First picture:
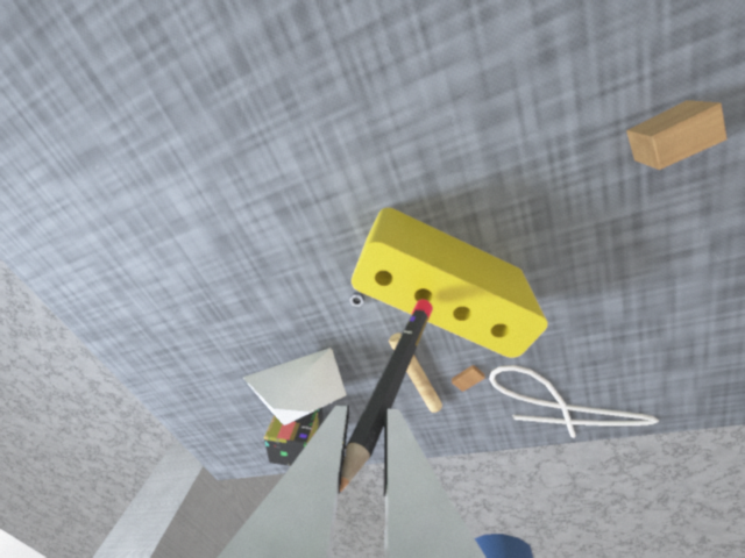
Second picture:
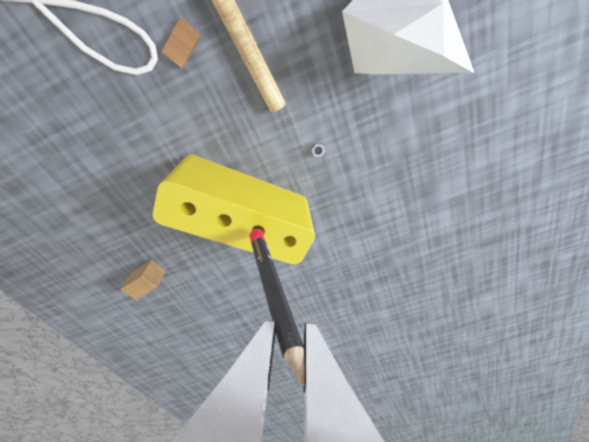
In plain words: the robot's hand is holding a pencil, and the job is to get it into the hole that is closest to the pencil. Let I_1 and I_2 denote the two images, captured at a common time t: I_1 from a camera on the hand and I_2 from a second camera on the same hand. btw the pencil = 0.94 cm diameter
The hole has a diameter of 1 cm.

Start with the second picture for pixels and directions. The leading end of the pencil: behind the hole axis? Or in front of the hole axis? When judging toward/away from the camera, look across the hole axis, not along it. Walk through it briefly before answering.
The second picture: leading end at [255, 234], hole at [258, 231]
The first picture: leading end at [424, 306], hole at [423, 296]
Let g be the gap along the axis, d the offset away from the second picture's camera, and s the offset to the right in the second picture
s ≈ -1.3 mm
In the second picture it looks 2.1 mm out along the axis: 0.54 g + 0.84 d + 0.01 s = 2.1
In the first picture it looks 5.3 mm out along the axis: 0.54 g - 0.82 d - 0.19 s = 5.3
Solving: g = 6.7 mm, d = -1.8 mm
So: in front
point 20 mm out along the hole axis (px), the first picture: [422, 318]
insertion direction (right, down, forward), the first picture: [0.14, -0.50, 0.86]
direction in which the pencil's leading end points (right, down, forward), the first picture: [0.37, -0.46, 0.81]
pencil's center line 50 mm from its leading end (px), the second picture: [272, 286]
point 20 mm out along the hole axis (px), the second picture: [256, 248]
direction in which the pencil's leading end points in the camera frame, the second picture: [-0.29, -0.49, 0.82]
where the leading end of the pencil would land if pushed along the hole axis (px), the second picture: [256, 229]
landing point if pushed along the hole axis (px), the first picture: [424, 299]

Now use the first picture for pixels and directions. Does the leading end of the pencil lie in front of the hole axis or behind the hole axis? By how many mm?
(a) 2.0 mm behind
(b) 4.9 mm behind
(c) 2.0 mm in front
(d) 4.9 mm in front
a

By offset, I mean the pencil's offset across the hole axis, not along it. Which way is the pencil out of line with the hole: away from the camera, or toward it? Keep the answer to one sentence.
It is out of line away from the camera.

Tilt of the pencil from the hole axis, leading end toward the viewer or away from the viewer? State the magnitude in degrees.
away, 1 degree
